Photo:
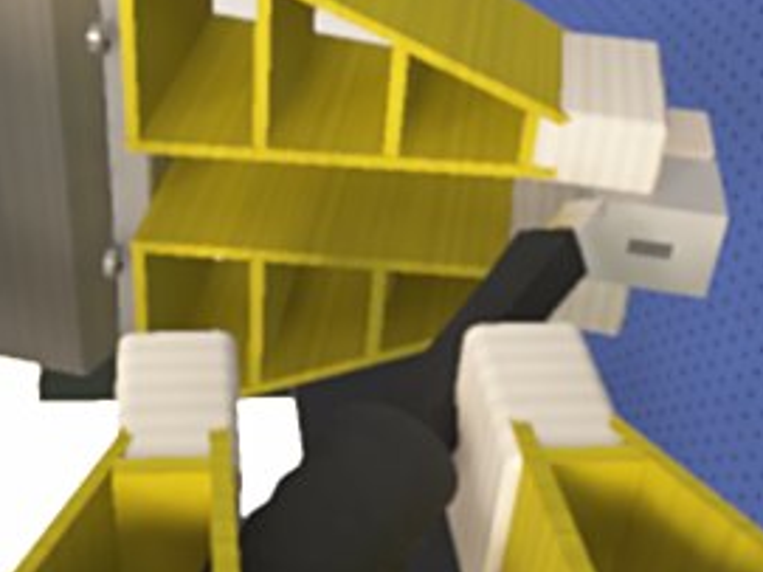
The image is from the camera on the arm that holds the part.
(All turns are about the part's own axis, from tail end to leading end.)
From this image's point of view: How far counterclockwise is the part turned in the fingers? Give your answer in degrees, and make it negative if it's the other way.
25
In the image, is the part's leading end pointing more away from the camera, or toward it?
Away
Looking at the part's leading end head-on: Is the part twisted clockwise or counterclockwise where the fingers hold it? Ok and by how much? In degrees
25° clockwise
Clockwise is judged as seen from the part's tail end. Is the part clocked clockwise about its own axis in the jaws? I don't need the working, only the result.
No
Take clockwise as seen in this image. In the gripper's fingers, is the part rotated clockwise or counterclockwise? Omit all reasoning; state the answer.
Counterclockwise
